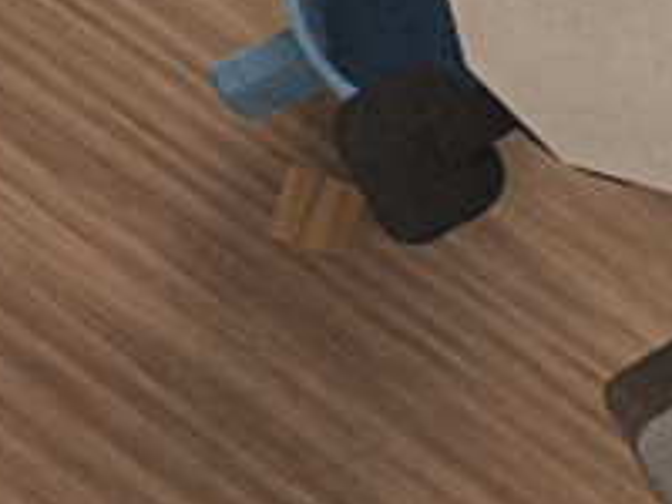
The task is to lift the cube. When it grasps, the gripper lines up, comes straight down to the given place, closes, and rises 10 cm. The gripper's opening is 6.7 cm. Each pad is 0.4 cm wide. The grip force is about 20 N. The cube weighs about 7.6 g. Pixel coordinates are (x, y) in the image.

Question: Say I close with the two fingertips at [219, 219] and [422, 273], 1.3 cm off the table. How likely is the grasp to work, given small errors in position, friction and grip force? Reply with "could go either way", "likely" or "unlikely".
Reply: could go either way
